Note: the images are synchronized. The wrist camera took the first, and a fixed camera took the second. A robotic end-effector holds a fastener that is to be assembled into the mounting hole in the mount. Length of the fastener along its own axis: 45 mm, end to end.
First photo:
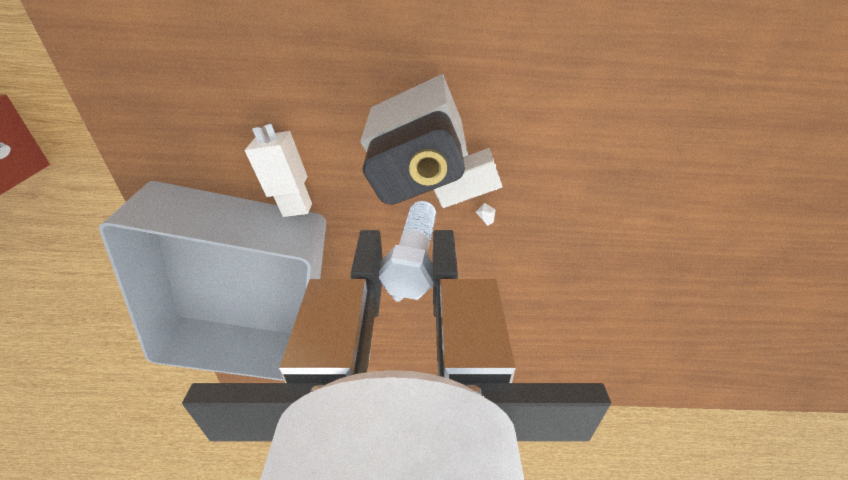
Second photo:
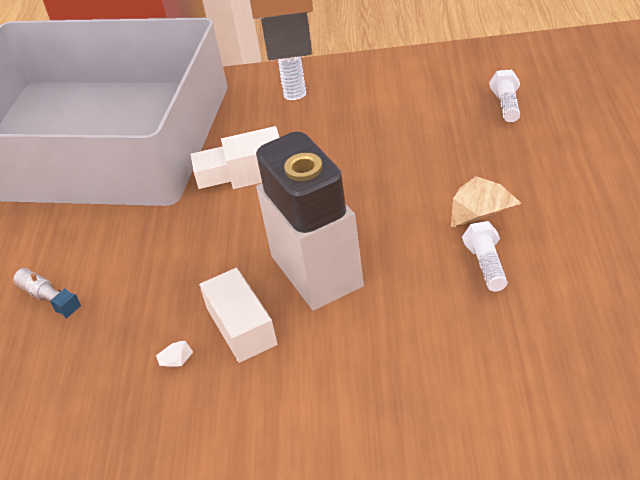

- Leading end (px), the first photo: (423, 211)
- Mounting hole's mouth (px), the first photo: (428, 168)
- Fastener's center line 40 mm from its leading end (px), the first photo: (406, 272)
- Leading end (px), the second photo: (295, 95)
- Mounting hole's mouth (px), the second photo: (303, 164)
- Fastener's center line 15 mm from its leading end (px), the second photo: (290, 68)
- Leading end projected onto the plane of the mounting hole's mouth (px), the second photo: (306, 161)
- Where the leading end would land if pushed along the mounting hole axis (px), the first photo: (423, 165)

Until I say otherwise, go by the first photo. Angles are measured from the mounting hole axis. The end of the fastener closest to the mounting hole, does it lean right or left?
It leans right.

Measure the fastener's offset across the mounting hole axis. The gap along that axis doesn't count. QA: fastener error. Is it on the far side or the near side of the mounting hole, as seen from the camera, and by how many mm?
Near side, 2 mm

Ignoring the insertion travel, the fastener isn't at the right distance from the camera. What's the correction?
Move it farther from the camera.

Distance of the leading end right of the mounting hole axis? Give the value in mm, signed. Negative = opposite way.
-2

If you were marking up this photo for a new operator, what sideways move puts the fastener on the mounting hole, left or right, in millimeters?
Right, 2 mm
